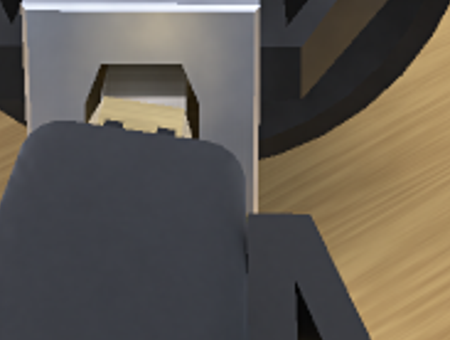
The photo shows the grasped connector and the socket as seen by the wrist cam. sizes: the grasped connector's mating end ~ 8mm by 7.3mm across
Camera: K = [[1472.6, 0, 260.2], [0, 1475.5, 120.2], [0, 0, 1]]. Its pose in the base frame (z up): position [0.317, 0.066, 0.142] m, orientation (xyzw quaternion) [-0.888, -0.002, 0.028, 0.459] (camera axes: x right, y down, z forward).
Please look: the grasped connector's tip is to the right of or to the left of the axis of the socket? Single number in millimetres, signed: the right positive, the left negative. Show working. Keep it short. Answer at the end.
Tip at x=137, y=149, socket at x=142, y=114
Gap along the axis ≈ 7.5 mm
Pushed straight in, it lands at x=143, y=113
Its miss has a component of 1.0 px to the right
Scale that way ≈ 13.33 px/mm
Offset = 1.0 / 13.33 = 0.1 mm
=> 0.1

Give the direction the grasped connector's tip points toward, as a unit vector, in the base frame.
[-0.06, 0.96, -0.26]

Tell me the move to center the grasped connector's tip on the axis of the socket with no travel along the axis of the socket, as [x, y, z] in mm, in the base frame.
[-0.1, 0.0, 0.0]

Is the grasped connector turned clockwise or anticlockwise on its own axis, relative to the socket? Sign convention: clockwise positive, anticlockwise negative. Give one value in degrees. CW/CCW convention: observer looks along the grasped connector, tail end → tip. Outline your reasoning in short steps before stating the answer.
Across its tip, its midline runs from x=80, y=141 to x=193, y=157
Matched to the socket, that would run from x=80, y=149 to x=194, y=149
So it's rolled about 9° clockwise
=> 9

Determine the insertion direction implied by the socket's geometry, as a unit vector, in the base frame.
[-0.06, 0.96, -0.26]
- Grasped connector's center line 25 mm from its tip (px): x=109, y=314
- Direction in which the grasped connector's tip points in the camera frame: [-0.02, -0.34, 0.94]
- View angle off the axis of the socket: 20 degrees
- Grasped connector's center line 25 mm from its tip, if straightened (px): x=109, y=314
